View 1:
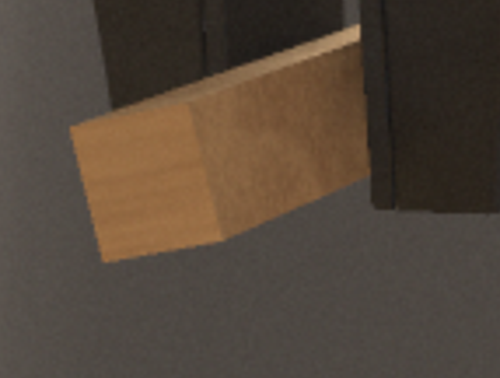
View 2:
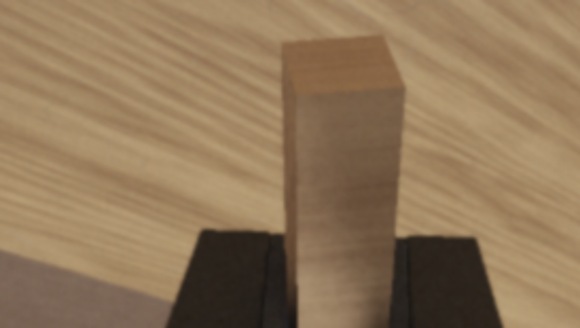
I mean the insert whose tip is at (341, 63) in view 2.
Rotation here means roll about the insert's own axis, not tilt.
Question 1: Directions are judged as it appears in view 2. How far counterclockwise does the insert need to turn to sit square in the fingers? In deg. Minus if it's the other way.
-11.1
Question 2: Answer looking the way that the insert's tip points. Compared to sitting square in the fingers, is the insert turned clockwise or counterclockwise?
clockwise
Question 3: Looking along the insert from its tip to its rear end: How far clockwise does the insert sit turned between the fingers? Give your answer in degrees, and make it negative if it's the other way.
-11.1
